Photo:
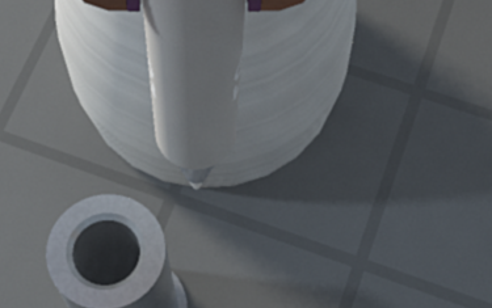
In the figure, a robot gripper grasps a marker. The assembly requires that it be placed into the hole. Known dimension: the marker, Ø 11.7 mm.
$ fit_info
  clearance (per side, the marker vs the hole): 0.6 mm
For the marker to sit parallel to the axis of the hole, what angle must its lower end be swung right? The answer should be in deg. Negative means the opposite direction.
2
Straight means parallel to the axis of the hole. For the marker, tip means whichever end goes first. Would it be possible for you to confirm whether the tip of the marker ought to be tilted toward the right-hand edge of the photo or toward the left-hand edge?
It ought to be tilted toward the right-hand edge.
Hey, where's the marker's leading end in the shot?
(196, 185)
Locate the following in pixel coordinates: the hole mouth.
(105, 250)
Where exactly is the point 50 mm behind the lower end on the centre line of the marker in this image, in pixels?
(194, 40)
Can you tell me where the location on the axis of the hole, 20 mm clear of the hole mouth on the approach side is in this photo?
(92, 216)
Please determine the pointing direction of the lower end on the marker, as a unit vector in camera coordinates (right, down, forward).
[0.00, 0.42, 0.91]
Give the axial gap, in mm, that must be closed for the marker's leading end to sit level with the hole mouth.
30 mm
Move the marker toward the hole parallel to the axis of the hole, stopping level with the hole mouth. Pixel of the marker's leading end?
(202, 241)
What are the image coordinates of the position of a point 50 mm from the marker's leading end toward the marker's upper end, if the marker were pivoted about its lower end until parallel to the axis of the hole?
(180, 41)
